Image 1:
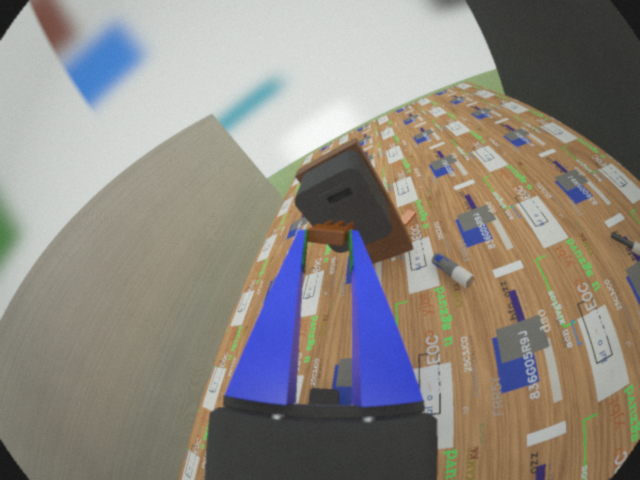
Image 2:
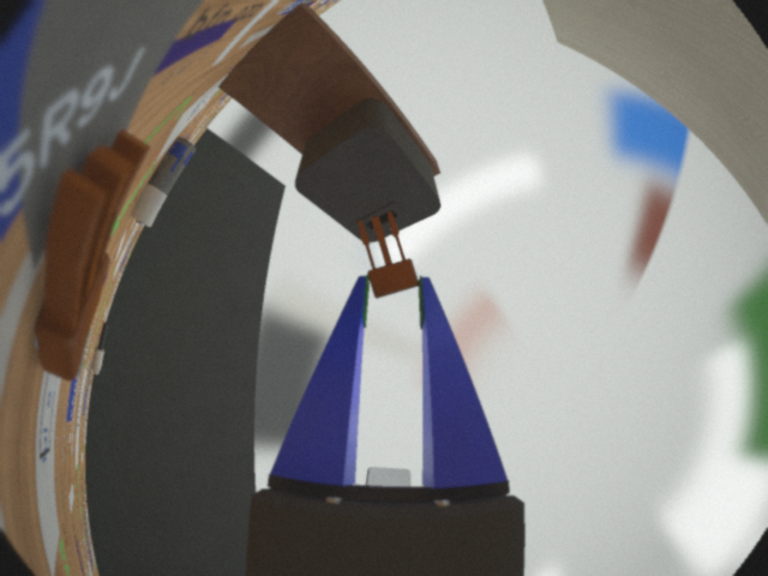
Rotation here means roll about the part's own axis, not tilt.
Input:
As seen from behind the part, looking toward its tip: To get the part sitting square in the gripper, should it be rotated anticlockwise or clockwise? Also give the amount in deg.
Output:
1° anticlockwise

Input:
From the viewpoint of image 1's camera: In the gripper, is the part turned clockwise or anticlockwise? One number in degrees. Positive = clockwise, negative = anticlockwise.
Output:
+1

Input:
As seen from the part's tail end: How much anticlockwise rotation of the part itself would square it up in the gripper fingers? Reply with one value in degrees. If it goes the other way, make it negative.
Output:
+1
